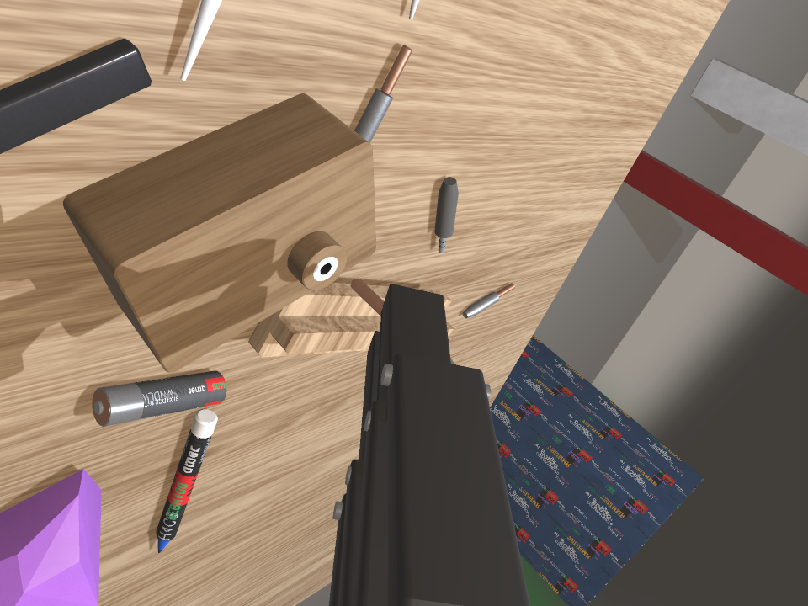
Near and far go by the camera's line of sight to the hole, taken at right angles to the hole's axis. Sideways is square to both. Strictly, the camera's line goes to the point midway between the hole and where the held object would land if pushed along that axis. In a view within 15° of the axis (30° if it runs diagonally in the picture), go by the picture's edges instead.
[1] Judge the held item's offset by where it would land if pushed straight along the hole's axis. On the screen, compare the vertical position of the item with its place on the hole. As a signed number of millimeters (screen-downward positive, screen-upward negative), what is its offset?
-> -3.4 mm

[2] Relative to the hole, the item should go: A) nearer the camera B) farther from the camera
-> B
